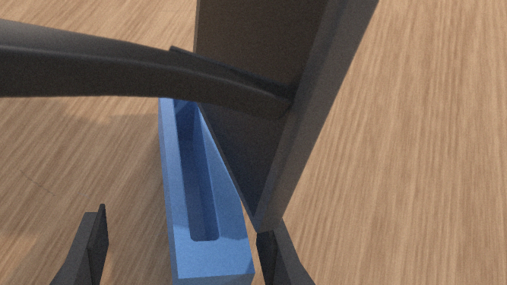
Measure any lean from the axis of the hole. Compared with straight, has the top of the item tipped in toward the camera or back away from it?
It has tipped 1.6 degrees in toward the camera.

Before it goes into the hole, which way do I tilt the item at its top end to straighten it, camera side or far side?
Far side

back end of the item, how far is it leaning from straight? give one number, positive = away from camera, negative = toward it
-1.6°

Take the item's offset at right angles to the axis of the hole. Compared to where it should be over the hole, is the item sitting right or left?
right

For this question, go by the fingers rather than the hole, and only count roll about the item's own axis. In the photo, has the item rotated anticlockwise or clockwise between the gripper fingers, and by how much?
It has rotated 12.2° anticlockwise between the fingers.

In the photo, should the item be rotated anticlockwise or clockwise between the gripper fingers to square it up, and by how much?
It should be rotated 12.2° clockwise between the fingers.

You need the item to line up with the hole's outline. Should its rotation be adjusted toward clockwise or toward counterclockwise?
It should be adjusted toward clockwise.

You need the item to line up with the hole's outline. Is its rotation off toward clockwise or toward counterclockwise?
It's off toward counterclockwise.

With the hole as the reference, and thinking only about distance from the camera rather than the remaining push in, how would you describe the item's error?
Closer to the camera than the target

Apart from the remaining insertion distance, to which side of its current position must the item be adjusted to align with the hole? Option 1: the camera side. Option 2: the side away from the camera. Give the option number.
2

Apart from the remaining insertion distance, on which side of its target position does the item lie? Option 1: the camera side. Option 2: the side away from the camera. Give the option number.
1
